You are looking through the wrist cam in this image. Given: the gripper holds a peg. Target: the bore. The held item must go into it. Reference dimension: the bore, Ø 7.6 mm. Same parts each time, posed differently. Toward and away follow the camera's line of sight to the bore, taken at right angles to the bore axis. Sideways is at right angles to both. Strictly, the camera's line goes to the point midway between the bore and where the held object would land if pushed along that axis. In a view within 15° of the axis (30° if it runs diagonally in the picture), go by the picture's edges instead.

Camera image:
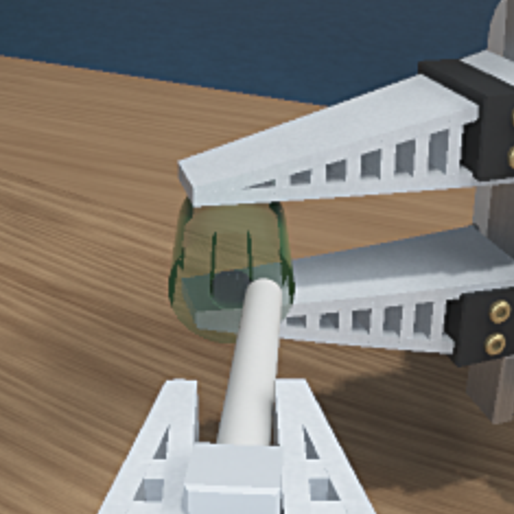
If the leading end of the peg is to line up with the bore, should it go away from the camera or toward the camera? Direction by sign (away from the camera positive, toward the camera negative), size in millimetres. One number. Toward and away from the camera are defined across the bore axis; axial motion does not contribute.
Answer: -0.2
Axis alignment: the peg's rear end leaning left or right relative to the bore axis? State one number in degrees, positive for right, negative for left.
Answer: -4
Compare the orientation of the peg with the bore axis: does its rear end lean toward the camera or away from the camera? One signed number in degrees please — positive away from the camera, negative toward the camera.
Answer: -8
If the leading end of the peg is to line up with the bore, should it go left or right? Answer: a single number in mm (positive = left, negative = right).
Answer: +5.5
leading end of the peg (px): (263, 296)

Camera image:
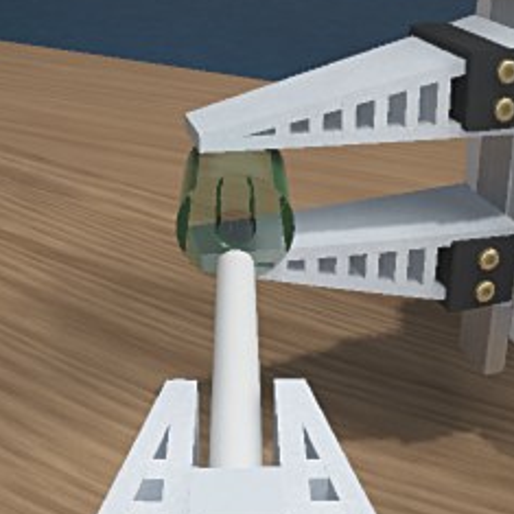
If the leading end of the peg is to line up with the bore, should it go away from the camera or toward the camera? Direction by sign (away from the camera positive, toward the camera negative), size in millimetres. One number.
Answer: 0.0
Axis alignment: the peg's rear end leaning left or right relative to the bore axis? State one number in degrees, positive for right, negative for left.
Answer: 0
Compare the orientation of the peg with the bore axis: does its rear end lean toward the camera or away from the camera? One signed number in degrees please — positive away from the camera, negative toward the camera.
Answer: 0
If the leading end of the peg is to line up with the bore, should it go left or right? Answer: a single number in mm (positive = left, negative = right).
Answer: 0.0
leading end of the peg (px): (235, 266)

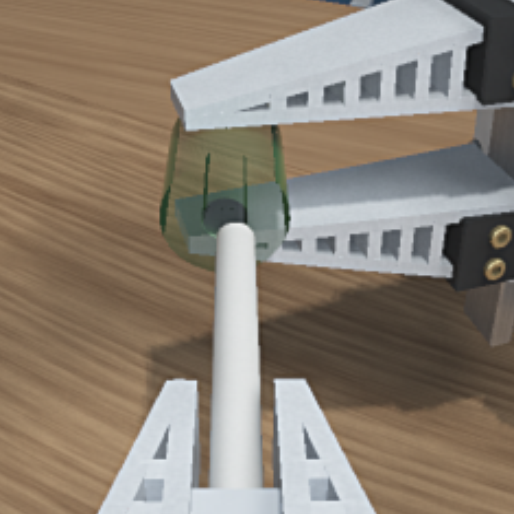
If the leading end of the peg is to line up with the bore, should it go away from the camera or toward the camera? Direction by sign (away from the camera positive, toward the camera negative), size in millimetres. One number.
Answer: -1.8
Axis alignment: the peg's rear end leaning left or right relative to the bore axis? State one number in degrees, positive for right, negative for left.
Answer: 0
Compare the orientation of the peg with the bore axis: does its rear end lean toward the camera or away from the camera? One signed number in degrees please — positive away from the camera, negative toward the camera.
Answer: 0
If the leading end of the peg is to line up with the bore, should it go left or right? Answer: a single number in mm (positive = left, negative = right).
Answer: +1.8
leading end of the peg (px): (235, 238)

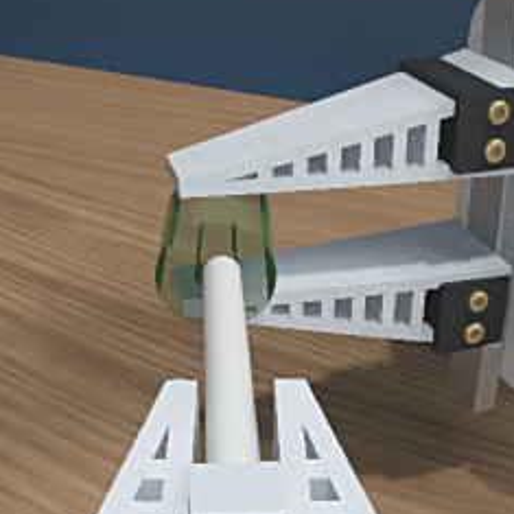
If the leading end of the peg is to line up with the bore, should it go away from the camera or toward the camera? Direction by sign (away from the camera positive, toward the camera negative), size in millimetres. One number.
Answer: +5.4
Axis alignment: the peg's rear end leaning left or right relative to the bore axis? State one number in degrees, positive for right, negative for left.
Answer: +2
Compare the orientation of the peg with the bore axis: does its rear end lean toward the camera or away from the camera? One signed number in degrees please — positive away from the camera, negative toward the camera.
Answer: -2
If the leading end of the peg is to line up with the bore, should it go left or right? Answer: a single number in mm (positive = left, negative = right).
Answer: +1.0
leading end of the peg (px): (221, 273)

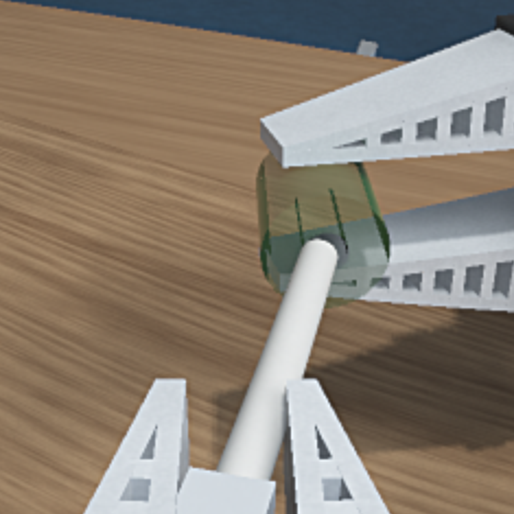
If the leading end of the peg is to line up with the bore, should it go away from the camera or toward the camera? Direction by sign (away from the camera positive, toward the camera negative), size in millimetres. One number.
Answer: +0.4
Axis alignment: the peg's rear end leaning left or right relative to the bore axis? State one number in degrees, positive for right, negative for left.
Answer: -14
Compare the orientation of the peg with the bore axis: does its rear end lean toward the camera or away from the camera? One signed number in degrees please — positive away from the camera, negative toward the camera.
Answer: -3
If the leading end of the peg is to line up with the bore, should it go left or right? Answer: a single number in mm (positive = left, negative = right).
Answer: -1.2
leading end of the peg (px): (318, 256)

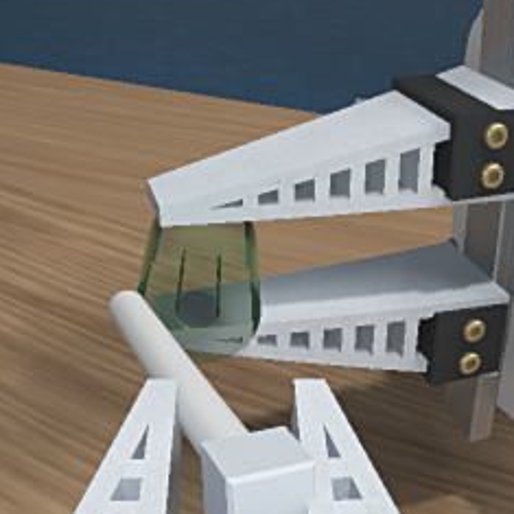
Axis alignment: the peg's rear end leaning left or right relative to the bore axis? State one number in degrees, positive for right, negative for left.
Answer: +18
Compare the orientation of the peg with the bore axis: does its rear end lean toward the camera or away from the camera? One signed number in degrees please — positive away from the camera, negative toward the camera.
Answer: -13
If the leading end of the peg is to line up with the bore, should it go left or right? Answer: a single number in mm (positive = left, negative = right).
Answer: -11.9
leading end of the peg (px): (127, 308)

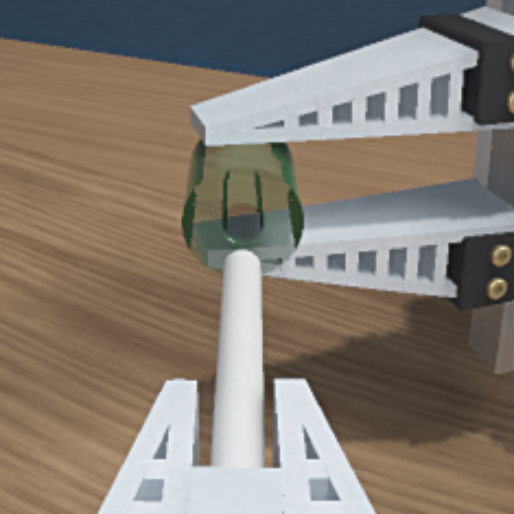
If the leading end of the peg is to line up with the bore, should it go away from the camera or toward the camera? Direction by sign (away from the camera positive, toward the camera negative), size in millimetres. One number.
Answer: -2.8
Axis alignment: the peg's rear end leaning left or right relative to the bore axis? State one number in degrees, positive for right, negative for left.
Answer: -1
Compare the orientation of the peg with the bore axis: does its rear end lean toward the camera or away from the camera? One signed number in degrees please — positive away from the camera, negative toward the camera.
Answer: 0
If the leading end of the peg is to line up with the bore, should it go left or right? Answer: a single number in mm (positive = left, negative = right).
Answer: -0.3
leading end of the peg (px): (242, 267)

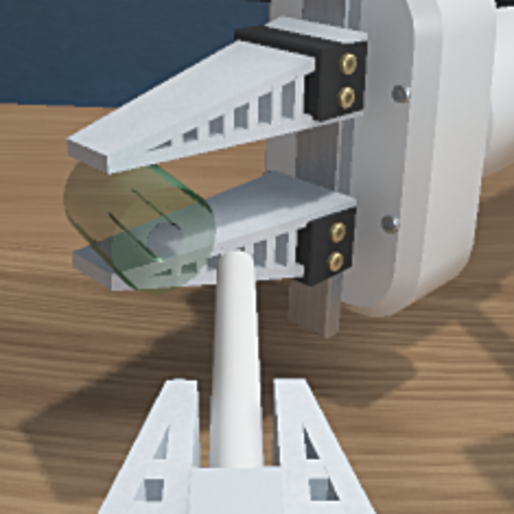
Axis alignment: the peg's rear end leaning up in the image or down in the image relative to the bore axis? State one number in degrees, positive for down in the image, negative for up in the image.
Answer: +21
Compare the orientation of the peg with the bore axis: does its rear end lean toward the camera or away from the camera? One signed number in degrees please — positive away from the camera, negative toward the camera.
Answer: -21
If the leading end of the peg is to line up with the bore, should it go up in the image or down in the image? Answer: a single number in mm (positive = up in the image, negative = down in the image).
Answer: -4.6
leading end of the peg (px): (235, 266)
